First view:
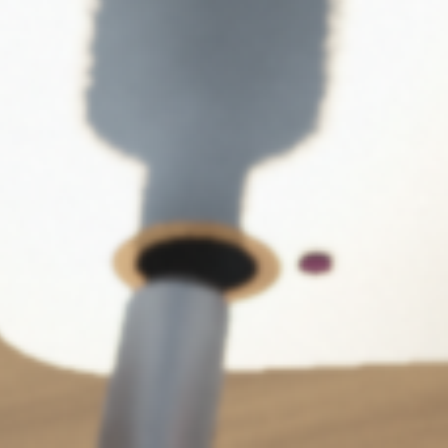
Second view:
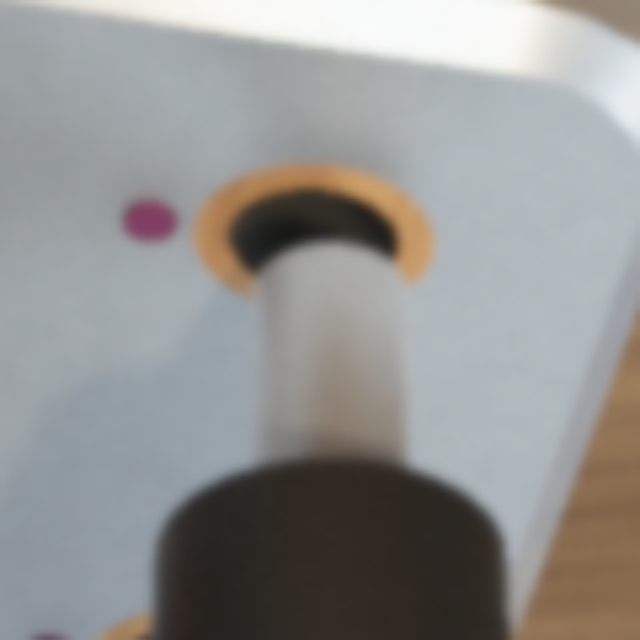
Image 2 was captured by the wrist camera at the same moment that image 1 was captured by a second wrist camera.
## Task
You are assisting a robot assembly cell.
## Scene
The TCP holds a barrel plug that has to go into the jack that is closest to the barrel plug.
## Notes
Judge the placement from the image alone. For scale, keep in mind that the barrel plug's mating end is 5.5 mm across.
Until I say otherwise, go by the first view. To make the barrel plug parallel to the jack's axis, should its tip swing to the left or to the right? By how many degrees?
Left, 2 degrees
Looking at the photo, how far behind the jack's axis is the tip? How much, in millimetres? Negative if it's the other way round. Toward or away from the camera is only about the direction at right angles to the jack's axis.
0
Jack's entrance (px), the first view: (196, 265)
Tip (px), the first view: (181, 294)
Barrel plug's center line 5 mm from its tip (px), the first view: (164, 392)
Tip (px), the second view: (330, 273)
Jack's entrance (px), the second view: (313, 240)
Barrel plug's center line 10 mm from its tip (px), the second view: (330, 530)
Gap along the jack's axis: 1 mm
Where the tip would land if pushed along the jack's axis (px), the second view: (332, 239)
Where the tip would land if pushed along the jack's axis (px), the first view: (184, 267)
